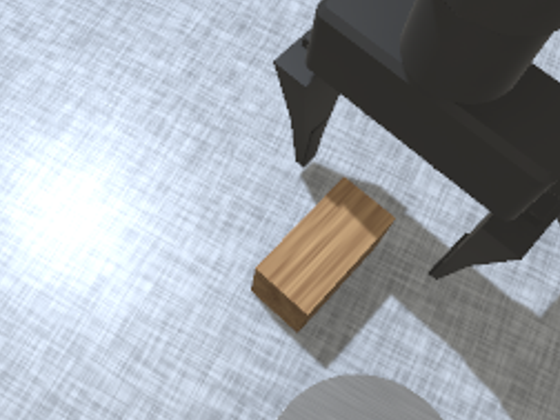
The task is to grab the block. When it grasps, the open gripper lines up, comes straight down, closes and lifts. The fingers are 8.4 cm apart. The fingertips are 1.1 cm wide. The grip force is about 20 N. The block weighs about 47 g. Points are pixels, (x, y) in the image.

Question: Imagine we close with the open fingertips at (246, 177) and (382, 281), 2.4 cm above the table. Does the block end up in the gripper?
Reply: Yes.
